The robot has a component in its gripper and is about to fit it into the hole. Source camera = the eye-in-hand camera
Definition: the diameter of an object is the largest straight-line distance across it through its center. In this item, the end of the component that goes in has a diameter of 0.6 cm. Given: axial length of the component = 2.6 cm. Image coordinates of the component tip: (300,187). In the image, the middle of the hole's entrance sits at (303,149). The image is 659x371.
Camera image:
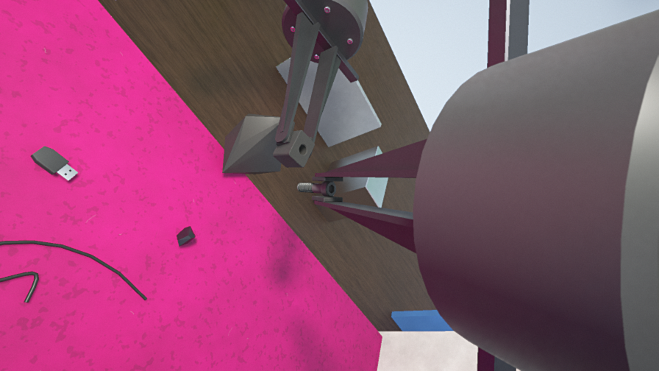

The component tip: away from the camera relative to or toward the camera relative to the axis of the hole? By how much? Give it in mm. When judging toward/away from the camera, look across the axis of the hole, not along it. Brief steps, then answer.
Leading end at (300,187), hole at (303,149)
Gap along the axis ≈ 14.6 mm
Pushed straight in, it lands at (285,186)
Its miss has a component of 18.4 px toward the camera
Scale that way ≈ 1.1 px/mm
Offset = 18.4 / 1.1 = 16.7 mm
=> Toward, 16.7 mm
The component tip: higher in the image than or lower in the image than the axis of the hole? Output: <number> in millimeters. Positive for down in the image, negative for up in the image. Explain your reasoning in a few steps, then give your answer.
Leading end at (300,187), hole at (303,149)
Gap along the axis ≈ 14.6 mm
Pushed straight in, it lands at (285,186)
Its miss has a component of 36.6 px down in the image
Scale that way ≈ 1.47 px/mm
Offset = 36.6 / 1.47 = 24.9 mm
=> 24.9
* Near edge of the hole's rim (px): (299,149)
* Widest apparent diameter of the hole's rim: 10 px
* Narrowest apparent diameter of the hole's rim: 7 px
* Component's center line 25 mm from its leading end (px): (329,188)
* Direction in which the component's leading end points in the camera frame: [-0.75, -0.03, 0.67]
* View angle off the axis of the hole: 44°
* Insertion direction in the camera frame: [-0.75, -0.03, 0.67]
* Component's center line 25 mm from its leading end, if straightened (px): (329,188)
